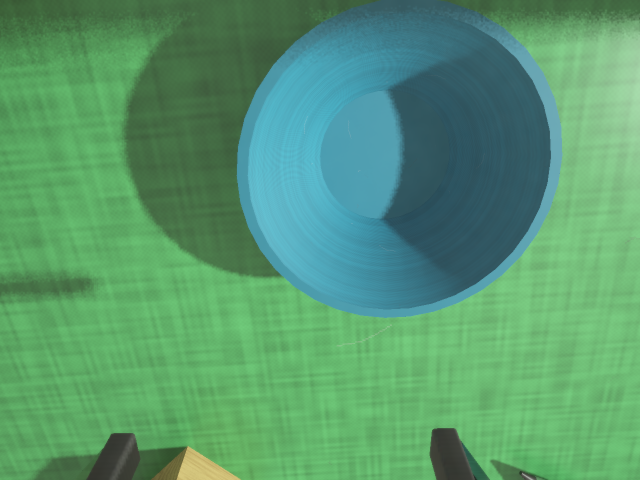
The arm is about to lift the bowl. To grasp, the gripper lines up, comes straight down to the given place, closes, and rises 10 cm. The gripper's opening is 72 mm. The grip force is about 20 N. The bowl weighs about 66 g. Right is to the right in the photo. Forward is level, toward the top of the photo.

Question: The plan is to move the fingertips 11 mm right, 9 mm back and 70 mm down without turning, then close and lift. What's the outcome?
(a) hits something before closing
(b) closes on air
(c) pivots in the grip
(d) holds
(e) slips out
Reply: b
